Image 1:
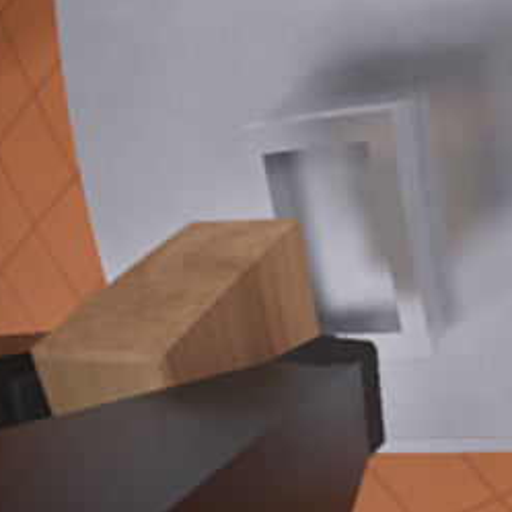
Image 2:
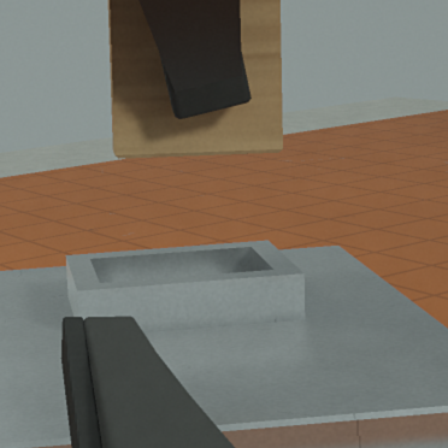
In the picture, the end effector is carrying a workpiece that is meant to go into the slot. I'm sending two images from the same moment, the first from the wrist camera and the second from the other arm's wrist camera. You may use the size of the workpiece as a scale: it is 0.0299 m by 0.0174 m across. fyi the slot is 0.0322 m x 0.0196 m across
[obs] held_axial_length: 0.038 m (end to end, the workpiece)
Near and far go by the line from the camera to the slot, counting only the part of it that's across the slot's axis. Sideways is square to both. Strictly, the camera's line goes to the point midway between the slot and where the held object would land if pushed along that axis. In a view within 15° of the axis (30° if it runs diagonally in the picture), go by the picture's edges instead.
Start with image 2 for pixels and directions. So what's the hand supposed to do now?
Tilt the workpiece's rear end 6° closer to the camera, pivoting on its leading end. Roll it 5° counterclockwise, as seen from its rear end. Shift the workpiece 4 mm left and 2 mm farther from the camera. Then guide it straight in.
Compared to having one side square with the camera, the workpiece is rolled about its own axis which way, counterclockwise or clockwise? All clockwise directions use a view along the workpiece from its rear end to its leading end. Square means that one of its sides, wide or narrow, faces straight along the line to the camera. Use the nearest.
Counterclockwise
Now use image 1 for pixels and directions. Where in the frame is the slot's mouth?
(330, 244)
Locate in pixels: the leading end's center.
(264, 320)
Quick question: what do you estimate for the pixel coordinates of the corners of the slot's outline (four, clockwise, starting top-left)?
(262, 154), (367, 141), (402, 332), (302, 336)
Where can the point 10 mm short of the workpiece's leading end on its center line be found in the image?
(236, 354)
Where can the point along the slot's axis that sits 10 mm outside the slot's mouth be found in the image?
(304, 267)
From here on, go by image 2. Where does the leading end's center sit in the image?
(194, 153)
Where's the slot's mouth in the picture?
(178, 264)
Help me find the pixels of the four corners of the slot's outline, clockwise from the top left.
(89, 258), (251, 246), (274, 269), (99, 283)
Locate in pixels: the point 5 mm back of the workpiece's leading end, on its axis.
(194, 126)
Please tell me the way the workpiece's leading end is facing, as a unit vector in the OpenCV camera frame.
[0.04, 0.99, 0.13]
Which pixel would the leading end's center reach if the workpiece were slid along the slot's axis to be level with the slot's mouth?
(199, 265)
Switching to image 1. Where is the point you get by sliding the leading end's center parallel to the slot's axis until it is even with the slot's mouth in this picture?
(323, 265)
